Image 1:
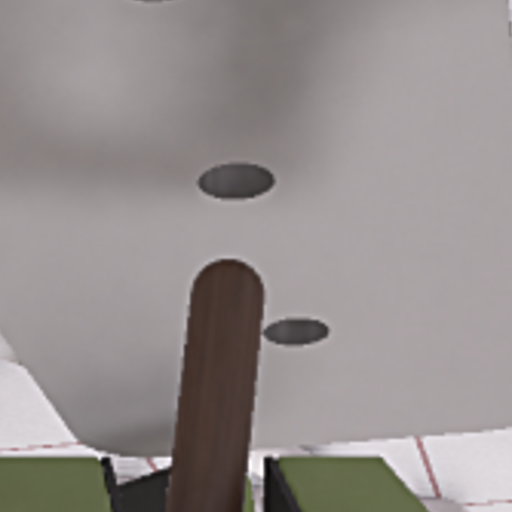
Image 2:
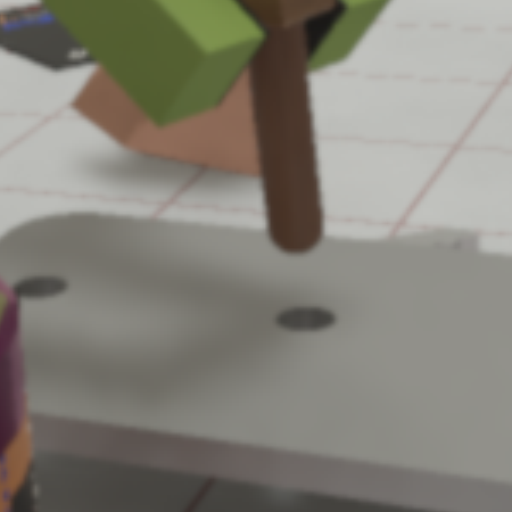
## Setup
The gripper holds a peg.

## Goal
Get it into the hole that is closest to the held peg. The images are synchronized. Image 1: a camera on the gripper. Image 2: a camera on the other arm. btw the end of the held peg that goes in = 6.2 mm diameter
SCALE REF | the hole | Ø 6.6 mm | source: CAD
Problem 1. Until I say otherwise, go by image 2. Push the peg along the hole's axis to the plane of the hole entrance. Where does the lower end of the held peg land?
(300, 320)
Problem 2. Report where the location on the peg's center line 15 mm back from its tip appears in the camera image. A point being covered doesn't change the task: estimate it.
(283, 122)
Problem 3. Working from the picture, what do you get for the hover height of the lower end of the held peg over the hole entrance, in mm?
8.1
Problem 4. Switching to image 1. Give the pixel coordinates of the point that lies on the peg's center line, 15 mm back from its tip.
(213, 424)
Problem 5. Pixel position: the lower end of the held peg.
(231, 263)
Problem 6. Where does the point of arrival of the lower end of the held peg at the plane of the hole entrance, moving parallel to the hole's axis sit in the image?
(229, 180)
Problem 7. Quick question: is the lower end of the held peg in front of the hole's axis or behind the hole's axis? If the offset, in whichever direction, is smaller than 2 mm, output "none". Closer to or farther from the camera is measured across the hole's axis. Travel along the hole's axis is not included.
none
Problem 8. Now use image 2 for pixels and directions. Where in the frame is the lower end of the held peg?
(298, 251)
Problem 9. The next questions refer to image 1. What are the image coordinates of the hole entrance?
(236, 181)
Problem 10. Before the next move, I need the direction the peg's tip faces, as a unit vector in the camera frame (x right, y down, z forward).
[0.15, -0.90, 0.41]
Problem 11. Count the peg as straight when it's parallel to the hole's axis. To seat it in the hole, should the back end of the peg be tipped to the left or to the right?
right
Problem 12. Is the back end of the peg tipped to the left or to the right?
left
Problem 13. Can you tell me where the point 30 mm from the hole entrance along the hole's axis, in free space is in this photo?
(244, 507)
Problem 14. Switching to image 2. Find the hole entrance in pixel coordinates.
(305, 319)
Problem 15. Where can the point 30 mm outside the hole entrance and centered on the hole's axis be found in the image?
(298, 51)
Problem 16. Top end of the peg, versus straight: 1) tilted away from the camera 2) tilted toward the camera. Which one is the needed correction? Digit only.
1
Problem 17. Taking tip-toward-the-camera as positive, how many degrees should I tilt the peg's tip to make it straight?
5 degrees
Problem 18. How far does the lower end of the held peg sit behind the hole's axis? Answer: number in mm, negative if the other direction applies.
-0.4
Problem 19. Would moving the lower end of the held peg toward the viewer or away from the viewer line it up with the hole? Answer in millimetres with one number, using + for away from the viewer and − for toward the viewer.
0.4
